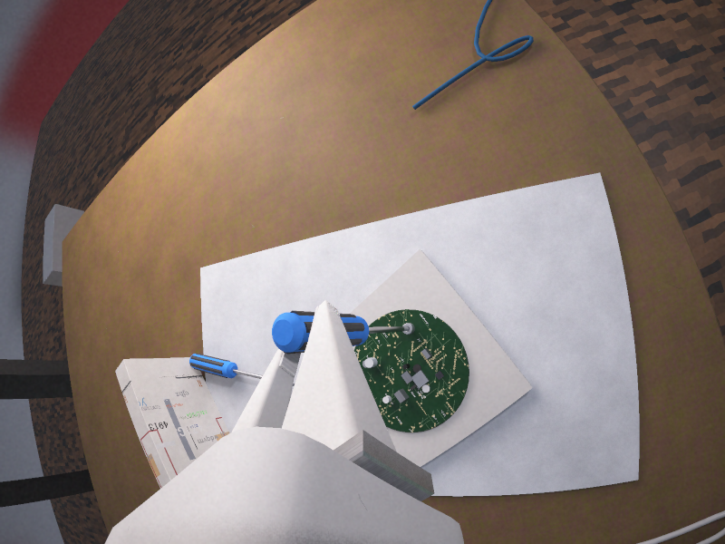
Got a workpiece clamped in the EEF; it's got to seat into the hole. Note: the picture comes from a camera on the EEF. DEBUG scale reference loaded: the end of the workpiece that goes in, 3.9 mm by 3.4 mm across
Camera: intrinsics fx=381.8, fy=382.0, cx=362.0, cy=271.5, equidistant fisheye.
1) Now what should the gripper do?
It's lined up and straight, so slide it straight in.

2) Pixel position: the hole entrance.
x=406, y=328

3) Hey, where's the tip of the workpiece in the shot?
x=406, y=328

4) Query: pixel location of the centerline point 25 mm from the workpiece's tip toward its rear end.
x=394, y=329

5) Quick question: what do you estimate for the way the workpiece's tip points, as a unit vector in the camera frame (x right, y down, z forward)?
[0.44, 0.12, 0.89]

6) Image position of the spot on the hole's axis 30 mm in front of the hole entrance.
x=392, y=329

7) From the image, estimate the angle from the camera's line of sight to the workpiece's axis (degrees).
20

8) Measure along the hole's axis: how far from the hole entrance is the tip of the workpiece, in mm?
1.0 mm

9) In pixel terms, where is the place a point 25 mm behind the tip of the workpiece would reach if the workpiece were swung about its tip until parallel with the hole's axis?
x=394, y=329

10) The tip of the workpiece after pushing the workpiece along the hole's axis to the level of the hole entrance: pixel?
x=407, y=328
